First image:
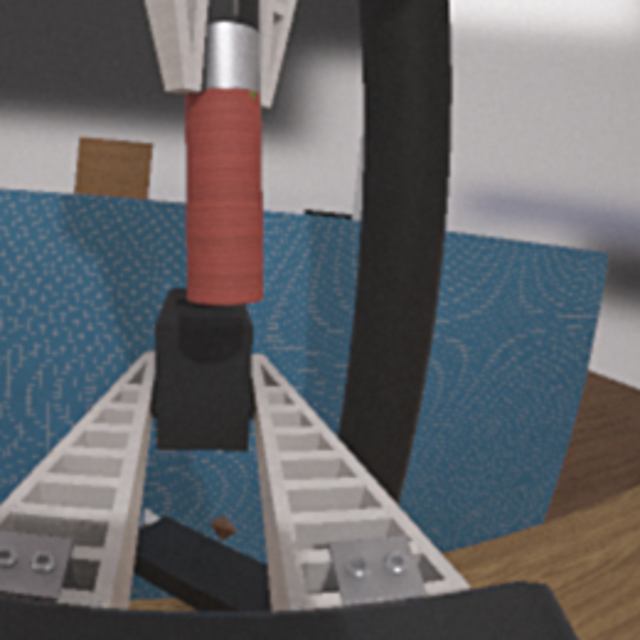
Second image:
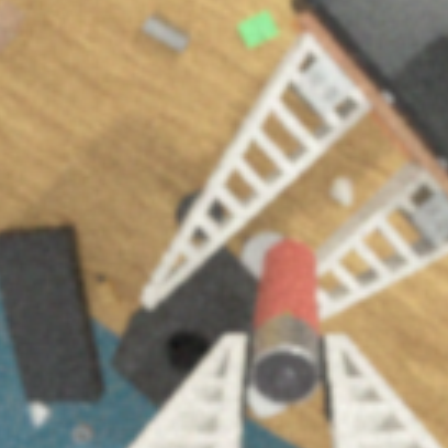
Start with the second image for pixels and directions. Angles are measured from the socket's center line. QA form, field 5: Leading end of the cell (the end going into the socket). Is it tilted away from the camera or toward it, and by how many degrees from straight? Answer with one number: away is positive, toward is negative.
-3.4°

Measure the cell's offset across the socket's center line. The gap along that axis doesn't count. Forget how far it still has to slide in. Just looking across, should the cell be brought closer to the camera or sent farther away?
farther away

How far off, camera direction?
46 mm too close to the camera.

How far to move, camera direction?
46 mm away from the camera.

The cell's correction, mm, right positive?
-31 mm

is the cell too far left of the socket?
no
